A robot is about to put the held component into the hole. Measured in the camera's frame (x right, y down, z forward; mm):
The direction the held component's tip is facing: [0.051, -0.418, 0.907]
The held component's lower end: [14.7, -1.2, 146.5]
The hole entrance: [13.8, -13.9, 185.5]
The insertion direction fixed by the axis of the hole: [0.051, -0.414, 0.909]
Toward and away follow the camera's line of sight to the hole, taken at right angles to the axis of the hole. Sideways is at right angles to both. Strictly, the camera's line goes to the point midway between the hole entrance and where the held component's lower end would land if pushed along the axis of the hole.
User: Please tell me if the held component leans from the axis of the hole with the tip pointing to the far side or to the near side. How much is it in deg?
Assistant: 0°

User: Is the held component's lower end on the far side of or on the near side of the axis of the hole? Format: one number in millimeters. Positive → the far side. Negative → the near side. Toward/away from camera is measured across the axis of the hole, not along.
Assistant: -4

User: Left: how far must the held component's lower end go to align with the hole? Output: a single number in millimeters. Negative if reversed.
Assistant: 3
